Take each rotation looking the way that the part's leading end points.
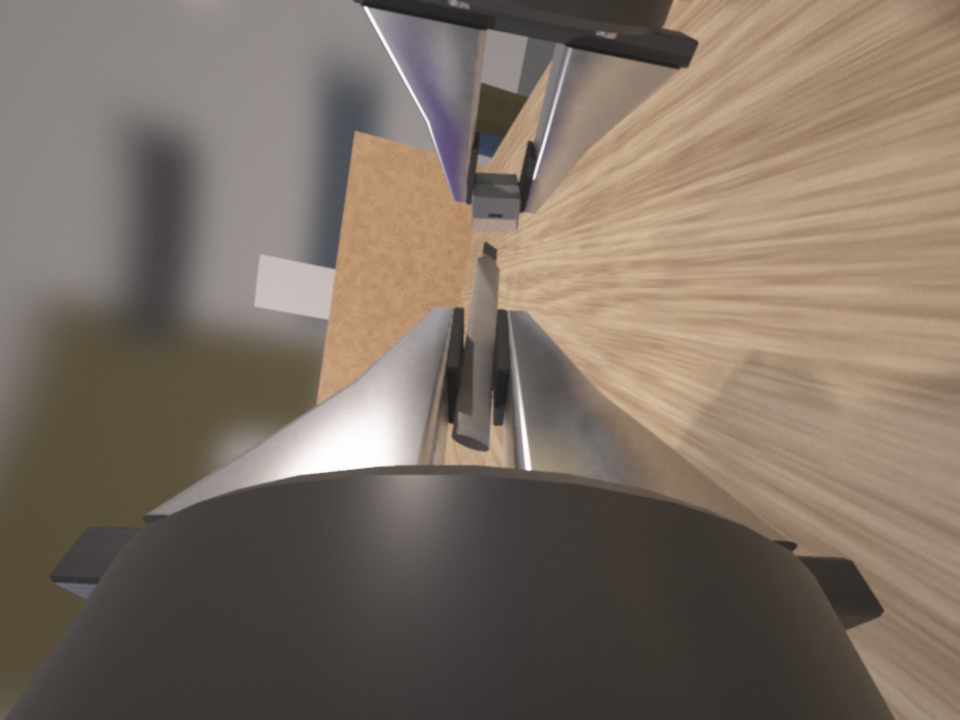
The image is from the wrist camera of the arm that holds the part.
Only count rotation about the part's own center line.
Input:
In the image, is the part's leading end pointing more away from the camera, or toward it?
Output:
Away
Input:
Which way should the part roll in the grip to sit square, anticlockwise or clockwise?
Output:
Anticlockwise
